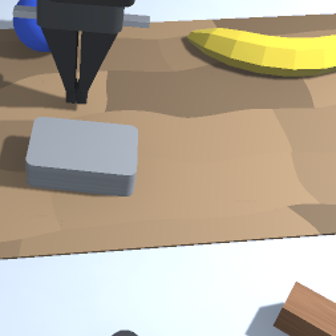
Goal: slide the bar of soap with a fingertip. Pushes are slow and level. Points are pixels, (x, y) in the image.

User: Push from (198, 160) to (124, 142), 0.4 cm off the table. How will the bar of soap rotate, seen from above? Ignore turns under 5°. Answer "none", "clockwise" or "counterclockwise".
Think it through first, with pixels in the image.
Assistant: In the image, it goes mostly left.
The center of mass is at (82, 155). Projected to the push's height, it's at (82, 162).
The push's line passes above the center of mass.
Pushing left, above the center of mass, turns it counterclockwise.
Answer: counterclockwise
